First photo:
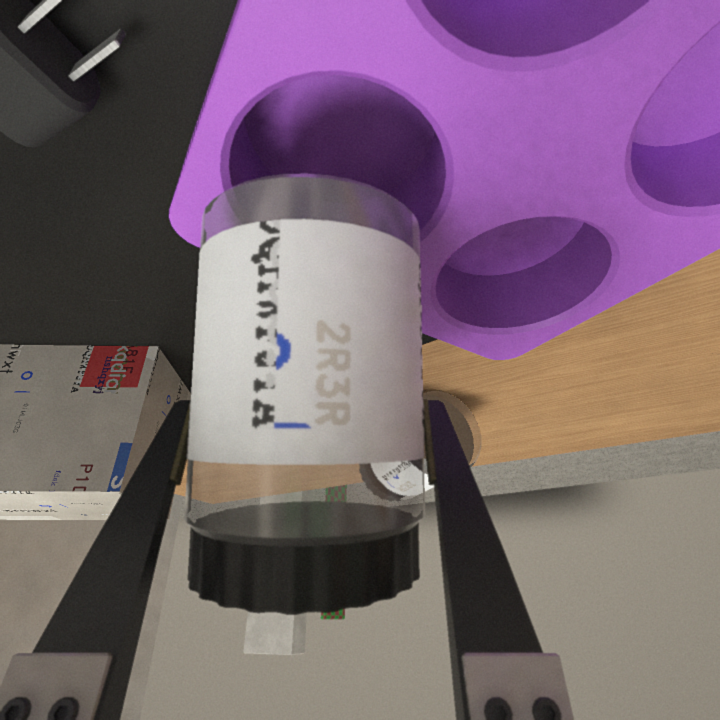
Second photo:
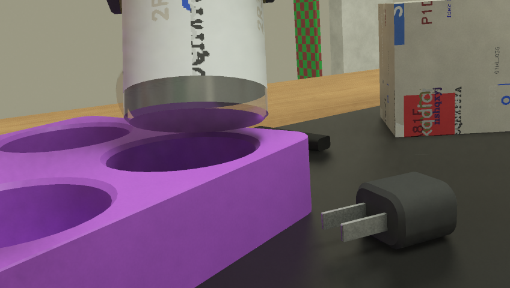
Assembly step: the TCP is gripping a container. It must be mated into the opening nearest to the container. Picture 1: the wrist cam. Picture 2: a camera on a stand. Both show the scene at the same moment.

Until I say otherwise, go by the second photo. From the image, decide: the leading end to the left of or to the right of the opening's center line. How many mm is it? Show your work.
Leading end at (197, 121), opening at (181, 149)
Gap along the axis ≈ 10.1 mm
Pushed straight in, it lands at (199, 145)
Its miss has a component of 18.5 px to the right
Scale that way ≈ 2.46 px/mm
Offset = 18.5 / 2.46 = 7.5 mm
=> Right, 7.5 mm
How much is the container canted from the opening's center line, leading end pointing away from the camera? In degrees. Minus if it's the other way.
-21
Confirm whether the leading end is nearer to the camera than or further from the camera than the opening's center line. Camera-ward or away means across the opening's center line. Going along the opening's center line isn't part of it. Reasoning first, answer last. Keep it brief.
The second photo: leading end at (197, 121), opening at (181, 149)
The first photo: leading end at (313, 228), opening at (338, 191)
Let g be the gap along the axis, d the offset away from the second photo's camera, and s the offset to the right in the second photo
s ≈ 7.5 mm
In the second photo it looks 10.5 mm out along the axis: 0.97 g + 0.23 d = 10.5
In the first photo it looks 10.1 mm out along the axis: 0.63 g + 0.75 d + 0.2 s = 10.1
Solving: g = 10.1 mm, d = 3.0 mm
=> Further
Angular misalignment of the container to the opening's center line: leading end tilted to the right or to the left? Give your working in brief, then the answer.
Leading end at (197, 121)
30 mm back along its center line: (195, 51)
If it were straight, that would be at (190, 47)
The difference has a component of 5.1 px to the right
At about 2.47 px/mm, that's 5.1 / 2.47 = 2.1 mm
Its back end leans asin(2.1 / 30) = 4° that way, so its leading end points to the left
=> Left
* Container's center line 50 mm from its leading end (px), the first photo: (310, 408)
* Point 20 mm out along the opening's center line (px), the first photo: (336, 243)
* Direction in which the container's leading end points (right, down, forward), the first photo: [0.00, -0.99, 0.15]
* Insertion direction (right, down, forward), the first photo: [0.00, -0.86, 0.50]
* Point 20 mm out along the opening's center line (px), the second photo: (176, 100)
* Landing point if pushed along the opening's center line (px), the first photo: (315, 203)
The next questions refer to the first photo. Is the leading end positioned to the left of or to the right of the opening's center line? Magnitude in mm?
Left, 6.3 mm
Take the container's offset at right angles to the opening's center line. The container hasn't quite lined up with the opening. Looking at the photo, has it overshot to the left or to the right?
It has overshot to the left.
